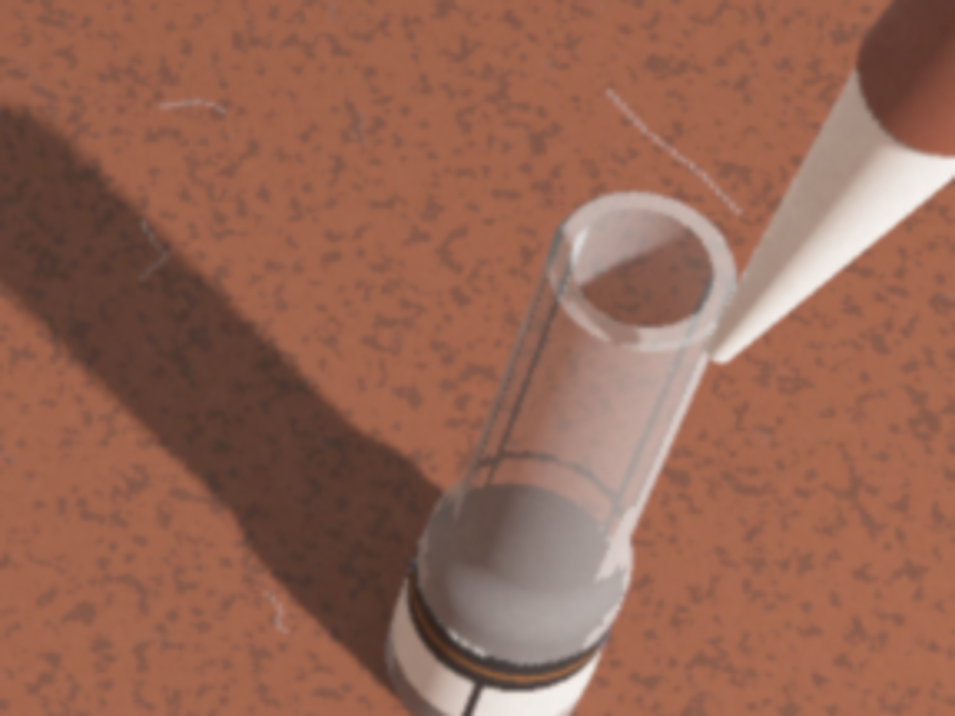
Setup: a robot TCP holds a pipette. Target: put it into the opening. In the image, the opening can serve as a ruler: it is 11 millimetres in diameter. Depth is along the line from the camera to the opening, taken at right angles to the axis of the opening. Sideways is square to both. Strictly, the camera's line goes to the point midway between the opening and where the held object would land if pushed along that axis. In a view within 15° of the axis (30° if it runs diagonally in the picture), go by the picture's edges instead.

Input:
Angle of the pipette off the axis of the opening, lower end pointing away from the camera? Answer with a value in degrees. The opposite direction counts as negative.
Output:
0
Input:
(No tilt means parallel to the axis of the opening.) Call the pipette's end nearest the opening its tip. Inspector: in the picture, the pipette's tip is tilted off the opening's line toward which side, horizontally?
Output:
Left
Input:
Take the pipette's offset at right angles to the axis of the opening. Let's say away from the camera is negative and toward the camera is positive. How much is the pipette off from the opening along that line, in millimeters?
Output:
+9.5 mm
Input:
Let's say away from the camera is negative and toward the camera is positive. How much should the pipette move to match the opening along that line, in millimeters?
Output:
-9.5 mm
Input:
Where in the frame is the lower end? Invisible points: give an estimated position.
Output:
(717,349)
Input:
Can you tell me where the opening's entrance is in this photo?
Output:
(643,267)
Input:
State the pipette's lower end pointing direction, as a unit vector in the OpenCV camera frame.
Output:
[-0.17, 0.40, 0.90]
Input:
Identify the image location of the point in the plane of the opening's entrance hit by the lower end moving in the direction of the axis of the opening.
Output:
(695,399)
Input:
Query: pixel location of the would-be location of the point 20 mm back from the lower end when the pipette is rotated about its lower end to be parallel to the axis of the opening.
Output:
(783,200)
